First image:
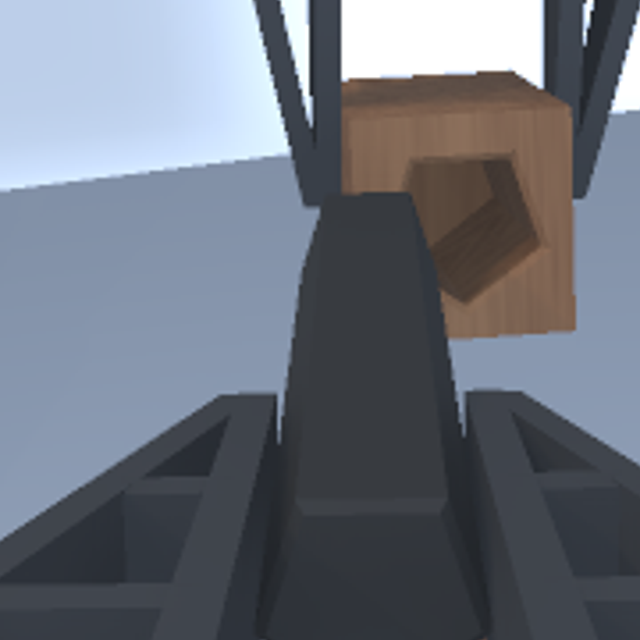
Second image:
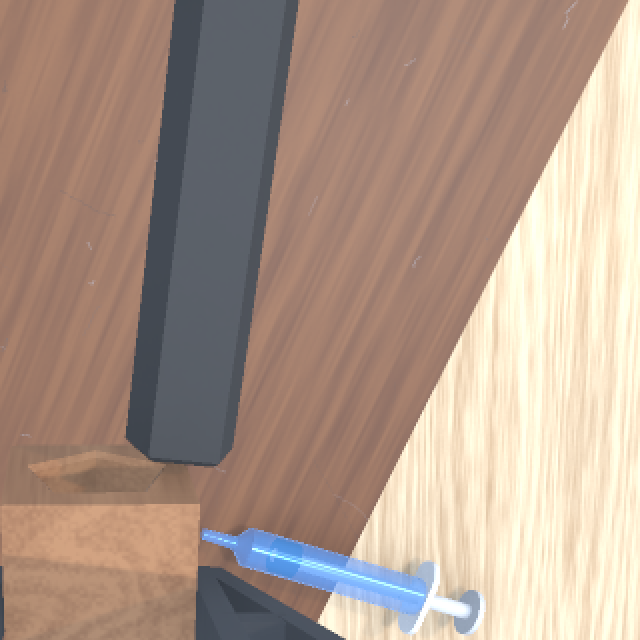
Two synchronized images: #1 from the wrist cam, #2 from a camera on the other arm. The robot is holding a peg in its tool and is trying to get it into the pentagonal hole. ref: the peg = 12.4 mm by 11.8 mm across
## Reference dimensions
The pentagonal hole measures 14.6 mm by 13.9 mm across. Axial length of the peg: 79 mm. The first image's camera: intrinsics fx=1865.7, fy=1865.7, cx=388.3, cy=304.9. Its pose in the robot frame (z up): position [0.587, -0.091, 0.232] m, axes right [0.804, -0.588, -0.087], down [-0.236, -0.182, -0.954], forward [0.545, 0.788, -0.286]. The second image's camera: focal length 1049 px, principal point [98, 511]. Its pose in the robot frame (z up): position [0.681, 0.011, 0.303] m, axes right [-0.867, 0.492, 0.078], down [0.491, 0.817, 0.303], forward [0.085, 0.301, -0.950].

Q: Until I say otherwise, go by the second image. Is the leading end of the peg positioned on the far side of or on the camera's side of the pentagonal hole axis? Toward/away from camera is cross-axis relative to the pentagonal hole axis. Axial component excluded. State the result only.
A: Far side
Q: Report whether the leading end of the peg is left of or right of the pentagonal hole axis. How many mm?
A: Right, 9 mm
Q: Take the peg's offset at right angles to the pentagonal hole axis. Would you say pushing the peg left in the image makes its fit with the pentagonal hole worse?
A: No
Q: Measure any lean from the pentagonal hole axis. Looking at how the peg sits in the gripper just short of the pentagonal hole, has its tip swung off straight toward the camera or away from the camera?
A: Its tip has swung 1.5° toward the camera.
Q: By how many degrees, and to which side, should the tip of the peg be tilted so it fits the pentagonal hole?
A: 5.6° to the right
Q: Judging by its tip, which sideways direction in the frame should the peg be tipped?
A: Right
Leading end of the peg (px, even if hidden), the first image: [368, 248]
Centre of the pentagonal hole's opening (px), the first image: [465, 227]
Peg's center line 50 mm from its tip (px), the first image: [370, 418]
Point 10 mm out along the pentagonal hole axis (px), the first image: [482, 249]
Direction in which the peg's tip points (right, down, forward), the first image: [-0.01, -0.26, 0.97]
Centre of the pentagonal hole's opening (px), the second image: [97, 472]
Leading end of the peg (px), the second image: [179, 452]
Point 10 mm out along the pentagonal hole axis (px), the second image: [97, 385]
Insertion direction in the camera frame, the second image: [0.00, 0.94, 0.35]
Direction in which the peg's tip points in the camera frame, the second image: [-0.10, 0.94, 0.32]
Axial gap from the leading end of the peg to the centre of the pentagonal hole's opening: 2 mm
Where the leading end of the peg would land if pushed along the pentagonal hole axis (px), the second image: [179, 469]
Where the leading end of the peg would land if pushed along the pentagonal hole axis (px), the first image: [366, 243]
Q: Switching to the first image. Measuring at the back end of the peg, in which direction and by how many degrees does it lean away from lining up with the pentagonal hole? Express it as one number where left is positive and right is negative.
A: +5.6°
